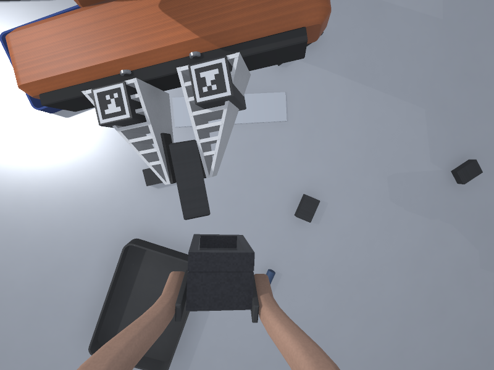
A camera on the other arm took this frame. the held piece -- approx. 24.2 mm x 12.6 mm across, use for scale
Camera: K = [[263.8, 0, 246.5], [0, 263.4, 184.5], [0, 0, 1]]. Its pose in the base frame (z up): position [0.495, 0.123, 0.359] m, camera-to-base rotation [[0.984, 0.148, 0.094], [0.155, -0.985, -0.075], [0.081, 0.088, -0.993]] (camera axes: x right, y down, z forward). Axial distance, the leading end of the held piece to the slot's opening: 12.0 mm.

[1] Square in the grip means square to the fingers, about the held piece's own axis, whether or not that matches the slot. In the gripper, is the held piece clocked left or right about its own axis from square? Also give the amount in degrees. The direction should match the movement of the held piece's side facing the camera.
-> Right, 19 degrees

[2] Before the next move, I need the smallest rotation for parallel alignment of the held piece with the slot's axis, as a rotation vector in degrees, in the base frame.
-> [-5, -2, -13]

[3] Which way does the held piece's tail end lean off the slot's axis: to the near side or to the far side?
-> Near side

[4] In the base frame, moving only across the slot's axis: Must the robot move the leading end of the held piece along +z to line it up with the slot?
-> Yes

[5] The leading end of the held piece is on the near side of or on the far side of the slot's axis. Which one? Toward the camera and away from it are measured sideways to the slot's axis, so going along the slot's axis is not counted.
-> Far side

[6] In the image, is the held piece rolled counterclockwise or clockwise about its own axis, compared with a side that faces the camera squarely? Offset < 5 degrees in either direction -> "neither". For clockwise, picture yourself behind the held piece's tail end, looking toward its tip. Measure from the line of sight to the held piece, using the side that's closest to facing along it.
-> neither

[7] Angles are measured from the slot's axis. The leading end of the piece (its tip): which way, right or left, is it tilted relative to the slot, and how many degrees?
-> Right, 13°

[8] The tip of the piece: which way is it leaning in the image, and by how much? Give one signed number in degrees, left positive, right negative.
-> -13°

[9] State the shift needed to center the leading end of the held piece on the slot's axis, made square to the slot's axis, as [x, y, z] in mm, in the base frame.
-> [12.0, 2.3, 11.9]

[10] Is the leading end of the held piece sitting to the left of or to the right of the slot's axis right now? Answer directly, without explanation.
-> Left

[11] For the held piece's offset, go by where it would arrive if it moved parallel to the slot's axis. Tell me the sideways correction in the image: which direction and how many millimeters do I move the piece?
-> Right, 11.5 mm
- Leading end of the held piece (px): [197, 213]
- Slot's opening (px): [220, 242]
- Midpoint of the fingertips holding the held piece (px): [191, 180]
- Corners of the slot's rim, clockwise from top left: [200, 235], [237, 236], [244, 250], [197, 250]
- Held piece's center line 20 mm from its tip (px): [190, 175]
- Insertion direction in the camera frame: [-0.04, 1.00, 0.00]
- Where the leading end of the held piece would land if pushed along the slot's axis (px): [196, 236]
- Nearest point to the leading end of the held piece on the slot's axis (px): [221, 217]
